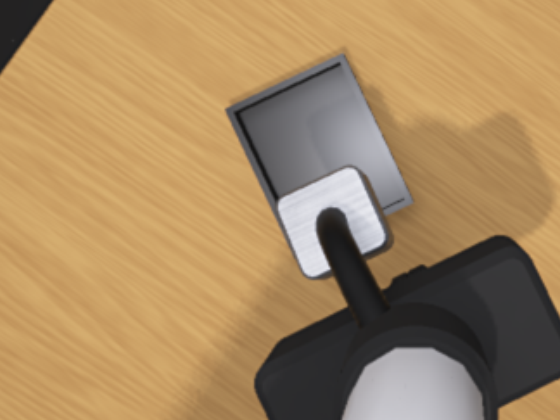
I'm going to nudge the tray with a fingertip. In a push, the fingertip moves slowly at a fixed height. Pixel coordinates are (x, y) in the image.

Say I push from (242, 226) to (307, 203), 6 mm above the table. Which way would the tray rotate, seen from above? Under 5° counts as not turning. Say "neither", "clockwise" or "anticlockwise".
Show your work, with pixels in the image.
In the image, it goes mostly right.
The center of mass is at (321, 155).
The push's line passes below the center of mass.
Pushing right, below the center of mass, turns it counterclockwise.
Answer: anticlockwise
